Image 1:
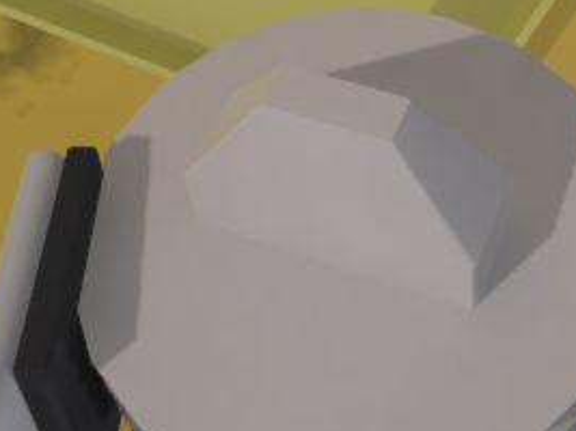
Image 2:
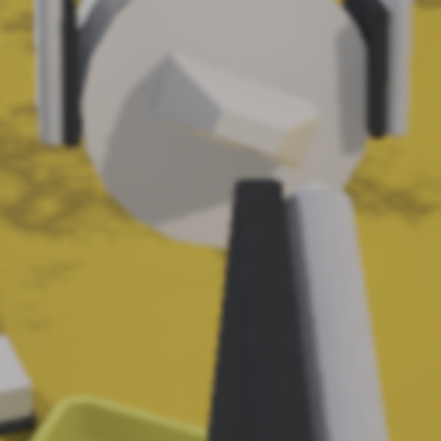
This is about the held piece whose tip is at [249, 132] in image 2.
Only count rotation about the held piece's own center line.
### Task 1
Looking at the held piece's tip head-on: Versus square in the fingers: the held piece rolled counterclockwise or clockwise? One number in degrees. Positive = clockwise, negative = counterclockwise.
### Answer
22
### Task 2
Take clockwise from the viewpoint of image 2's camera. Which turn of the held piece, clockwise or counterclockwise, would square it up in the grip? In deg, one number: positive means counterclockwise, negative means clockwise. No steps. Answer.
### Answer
22
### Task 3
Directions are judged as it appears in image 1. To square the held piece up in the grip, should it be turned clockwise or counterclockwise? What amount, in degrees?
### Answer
22 degrees counterclockwise
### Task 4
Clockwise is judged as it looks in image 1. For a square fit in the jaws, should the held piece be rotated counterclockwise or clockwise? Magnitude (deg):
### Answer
22 degrees counterclockwise
